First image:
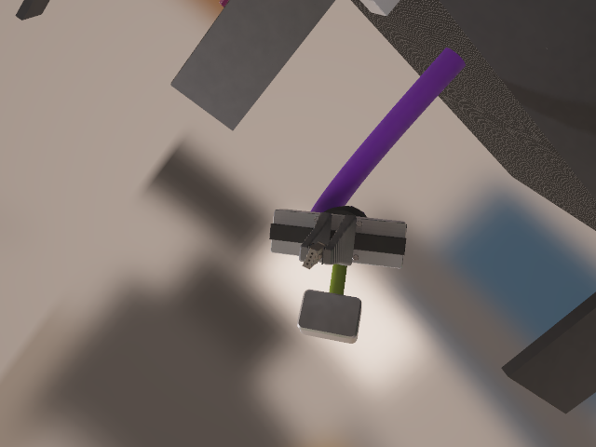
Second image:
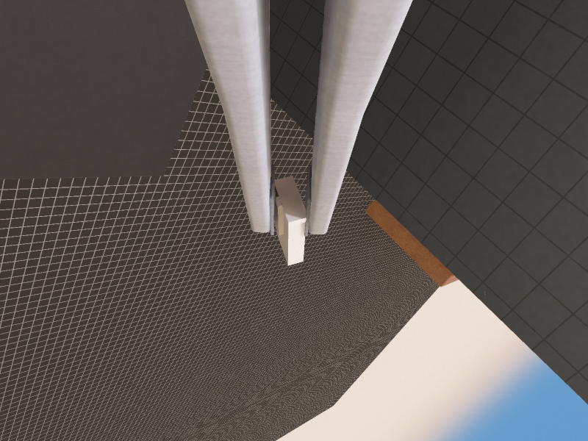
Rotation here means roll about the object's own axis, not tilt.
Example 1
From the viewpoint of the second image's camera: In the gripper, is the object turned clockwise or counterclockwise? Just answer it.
Counterclockwise
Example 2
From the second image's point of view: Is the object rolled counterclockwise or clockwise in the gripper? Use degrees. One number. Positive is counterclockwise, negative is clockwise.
19
